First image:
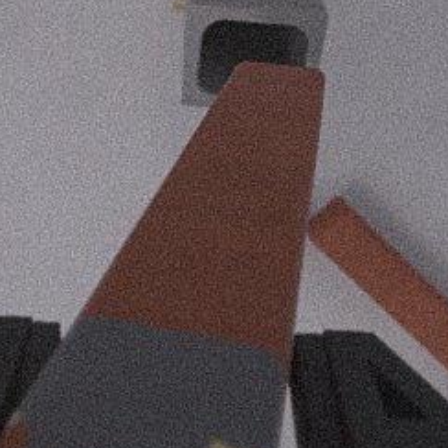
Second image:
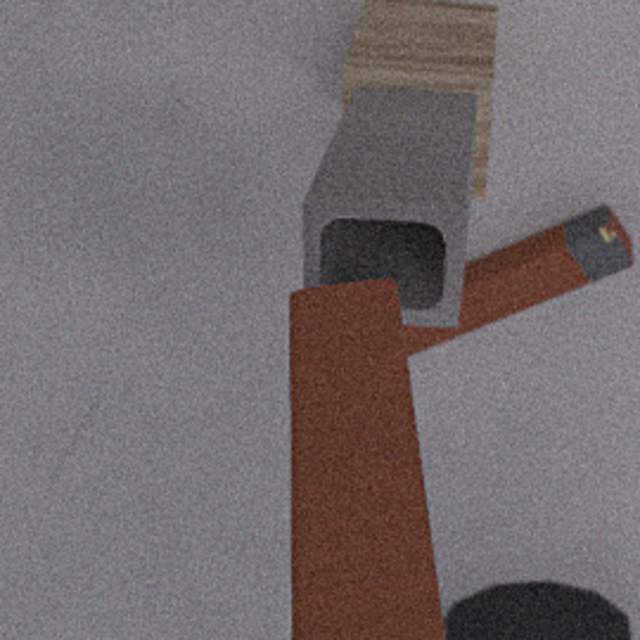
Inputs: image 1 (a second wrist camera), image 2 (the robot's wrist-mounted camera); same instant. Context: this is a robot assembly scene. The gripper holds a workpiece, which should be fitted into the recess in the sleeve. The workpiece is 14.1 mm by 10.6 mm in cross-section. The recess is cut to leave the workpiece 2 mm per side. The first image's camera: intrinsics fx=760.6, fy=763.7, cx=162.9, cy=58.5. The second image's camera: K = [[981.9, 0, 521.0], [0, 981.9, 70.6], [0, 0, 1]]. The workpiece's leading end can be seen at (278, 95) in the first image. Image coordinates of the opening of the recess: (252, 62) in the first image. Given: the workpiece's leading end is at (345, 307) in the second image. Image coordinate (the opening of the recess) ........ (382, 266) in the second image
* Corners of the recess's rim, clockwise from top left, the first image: (204, 18), (312, 28), (298, 104), (195, 94)
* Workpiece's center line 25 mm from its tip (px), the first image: (260, 147)
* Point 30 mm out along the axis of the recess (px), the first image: (266, 162)
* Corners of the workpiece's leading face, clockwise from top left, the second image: (296, 289), (389, 277), (392, 323), (302, 335)
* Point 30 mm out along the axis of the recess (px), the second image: (347, 400)
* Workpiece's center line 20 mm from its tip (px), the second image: (354, 430)
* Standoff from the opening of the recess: 10.9 mm
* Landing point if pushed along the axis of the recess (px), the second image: (358, 265)
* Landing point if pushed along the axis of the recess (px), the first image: (272, 64)

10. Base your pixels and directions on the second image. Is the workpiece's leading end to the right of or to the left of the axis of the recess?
Left

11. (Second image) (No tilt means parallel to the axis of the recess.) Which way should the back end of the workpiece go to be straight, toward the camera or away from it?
Toward the camera, by 10°.

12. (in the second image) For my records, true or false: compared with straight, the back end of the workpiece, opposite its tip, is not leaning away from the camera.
False

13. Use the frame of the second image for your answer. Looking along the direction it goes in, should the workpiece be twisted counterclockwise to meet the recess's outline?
No.

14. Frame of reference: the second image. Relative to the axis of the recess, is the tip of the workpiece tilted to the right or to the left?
Left
